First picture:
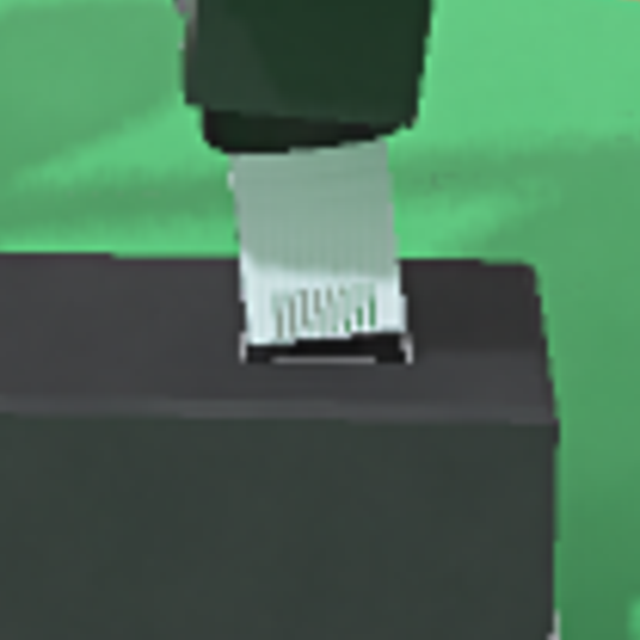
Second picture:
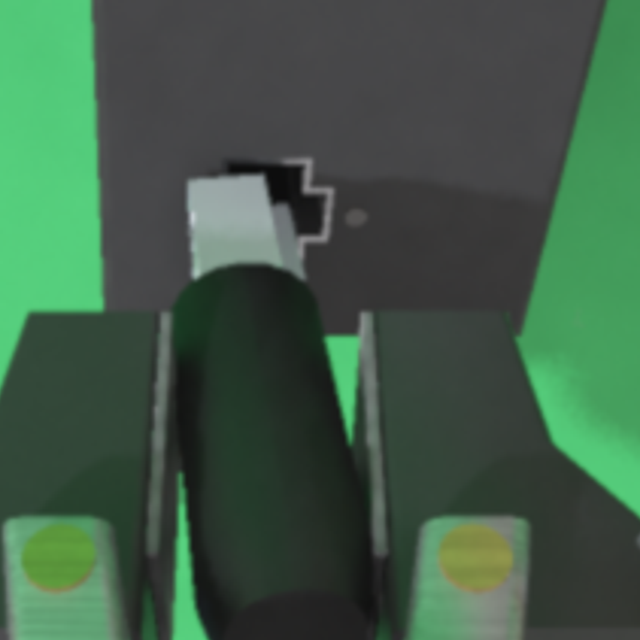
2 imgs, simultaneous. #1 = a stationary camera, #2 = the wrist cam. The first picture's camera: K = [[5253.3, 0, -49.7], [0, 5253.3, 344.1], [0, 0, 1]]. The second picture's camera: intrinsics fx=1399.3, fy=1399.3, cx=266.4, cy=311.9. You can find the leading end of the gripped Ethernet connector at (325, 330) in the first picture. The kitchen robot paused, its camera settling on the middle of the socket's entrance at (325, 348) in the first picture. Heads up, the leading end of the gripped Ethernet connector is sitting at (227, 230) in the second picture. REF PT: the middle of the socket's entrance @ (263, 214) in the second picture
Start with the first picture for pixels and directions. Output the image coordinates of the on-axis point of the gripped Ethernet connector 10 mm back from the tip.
(312, 201)

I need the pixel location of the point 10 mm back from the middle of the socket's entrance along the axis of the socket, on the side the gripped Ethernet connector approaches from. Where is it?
(328, 221)

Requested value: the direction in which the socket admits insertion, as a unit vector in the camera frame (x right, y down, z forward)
[0.00, 0.96, 0.28]

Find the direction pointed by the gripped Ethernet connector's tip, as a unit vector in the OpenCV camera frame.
[0.11, 0.97, 0.22]

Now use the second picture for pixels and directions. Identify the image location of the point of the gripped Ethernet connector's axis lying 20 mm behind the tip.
(250, 373)

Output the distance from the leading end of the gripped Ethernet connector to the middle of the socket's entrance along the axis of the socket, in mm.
2.4 mm

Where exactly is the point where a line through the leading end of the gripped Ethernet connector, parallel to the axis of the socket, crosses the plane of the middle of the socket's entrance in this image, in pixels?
(226, 213)

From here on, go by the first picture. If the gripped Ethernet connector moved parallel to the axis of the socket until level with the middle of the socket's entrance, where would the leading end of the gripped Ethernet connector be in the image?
(324, 360)

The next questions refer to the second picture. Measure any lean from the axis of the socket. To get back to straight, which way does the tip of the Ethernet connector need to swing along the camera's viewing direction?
Toward the camera

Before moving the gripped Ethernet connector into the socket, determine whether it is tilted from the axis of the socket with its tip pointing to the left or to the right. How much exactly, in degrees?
left, 4°

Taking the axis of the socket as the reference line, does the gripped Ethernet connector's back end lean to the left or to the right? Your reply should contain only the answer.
right

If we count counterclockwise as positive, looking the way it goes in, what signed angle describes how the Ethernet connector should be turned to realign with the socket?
-3°

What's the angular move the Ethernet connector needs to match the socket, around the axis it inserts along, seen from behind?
3 degrees clockwise

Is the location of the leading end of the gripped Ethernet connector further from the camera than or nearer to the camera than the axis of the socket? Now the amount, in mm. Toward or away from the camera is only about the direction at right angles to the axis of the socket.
nearer, 0.4 mm
